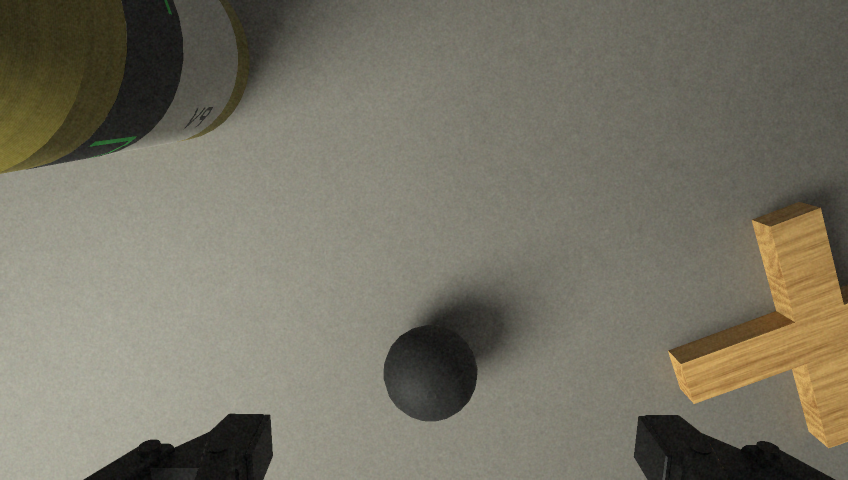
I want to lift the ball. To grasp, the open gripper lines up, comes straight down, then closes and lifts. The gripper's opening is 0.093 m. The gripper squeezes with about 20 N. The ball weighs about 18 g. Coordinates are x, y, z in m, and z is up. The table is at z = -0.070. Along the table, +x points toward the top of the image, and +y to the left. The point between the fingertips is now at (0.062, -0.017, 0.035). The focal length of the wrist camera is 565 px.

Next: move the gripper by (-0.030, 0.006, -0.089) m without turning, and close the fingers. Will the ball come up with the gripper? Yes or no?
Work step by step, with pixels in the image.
Open fingertips: (314, 376) and (535, 377)
Their height above the table: 0.016 m
Way in: clear.
The fingers overlap it by 0.023 m from their tips.
Width at the pads: 0.038 m
Once gripped, the pads press on it head-on.
Weight: about 18 g
Center of mass: (430, 372), 0.004 m horizontally from the middle of where it's gripped
The pads can hold that.
Answer: Yes

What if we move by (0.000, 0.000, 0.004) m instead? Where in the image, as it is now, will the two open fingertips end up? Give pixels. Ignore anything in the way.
(267, 445) and (642, 446)

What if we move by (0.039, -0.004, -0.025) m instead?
(300, 259) and (630, 261)
